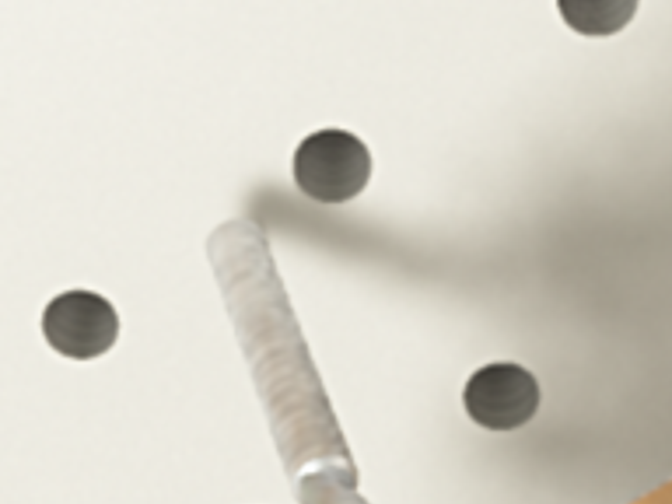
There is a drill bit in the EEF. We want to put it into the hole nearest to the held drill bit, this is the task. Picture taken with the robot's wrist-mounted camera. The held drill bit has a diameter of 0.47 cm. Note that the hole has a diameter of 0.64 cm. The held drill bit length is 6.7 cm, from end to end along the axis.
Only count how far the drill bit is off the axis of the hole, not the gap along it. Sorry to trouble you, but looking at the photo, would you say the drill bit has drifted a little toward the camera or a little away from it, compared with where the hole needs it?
away

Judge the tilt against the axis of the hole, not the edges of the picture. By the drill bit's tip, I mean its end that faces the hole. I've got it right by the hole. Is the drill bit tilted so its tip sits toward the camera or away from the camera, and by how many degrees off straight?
Tip toward the camera, 10°

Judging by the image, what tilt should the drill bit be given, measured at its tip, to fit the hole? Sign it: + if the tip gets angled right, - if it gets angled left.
15°

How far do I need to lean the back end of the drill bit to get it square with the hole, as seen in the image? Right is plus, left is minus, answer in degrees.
-15°

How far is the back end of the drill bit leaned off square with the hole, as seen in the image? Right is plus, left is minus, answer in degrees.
15°

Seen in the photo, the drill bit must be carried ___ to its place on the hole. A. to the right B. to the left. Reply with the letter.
A

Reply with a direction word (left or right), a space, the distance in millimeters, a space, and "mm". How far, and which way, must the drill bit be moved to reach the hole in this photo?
right 7.3 mm
